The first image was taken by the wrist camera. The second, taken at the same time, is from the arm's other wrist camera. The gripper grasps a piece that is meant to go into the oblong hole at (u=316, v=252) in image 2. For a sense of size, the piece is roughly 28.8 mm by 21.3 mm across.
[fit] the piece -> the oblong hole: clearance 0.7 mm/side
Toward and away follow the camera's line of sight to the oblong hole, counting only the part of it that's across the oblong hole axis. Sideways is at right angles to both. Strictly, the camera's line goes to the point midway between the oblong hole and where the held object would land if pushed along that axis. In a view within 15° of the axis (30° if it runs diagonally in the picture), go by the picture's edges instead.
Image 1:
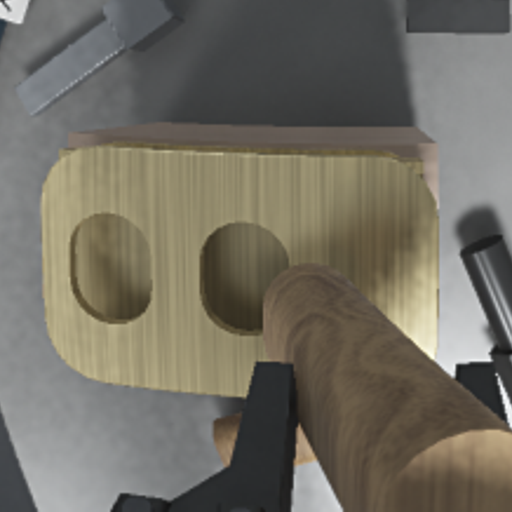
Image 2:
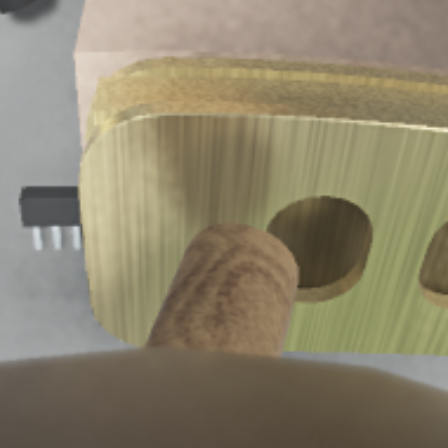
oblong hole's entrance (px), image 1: [244, 280]
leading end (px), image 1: [310, 322]
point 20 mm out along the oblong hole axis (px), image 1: [229, 301]
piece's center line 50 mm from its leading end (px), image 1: [373, 410]
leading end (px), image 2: [239, 284]
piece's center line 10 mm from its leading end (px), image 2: [227, 320]
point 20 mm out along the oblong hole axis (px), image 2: [330, 322]
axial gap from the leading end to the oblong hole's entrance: 0.0157 m
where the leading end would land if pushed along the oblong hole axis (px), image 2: [234, 230]
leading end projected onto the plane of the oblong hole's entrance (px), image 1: [315, 303]
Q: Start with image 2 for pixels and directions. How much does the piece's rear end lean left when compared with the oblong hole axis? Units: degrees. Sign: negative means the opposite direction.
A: 16
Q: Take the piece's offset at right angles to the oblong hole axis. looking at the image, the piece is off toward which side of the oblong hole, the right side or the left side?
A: the left side
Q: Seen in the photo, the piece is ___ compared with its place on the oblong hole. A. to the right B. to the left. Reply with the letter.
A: B
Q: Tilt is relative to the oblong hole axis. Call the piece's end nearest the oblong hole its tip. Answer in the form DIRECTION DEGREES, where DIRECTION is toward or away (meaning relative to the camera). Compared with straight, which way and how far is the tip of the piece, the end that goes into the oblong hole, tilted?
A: away 5
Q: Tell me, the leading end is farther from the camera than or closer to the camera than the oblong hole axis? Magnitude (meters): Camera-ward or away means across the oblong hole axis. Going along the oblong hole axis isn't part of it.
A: closer, 0.0093 m
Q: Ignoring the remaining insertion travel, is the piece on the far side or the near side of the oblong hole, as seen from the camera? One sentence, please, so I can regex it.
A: It is on the near side.
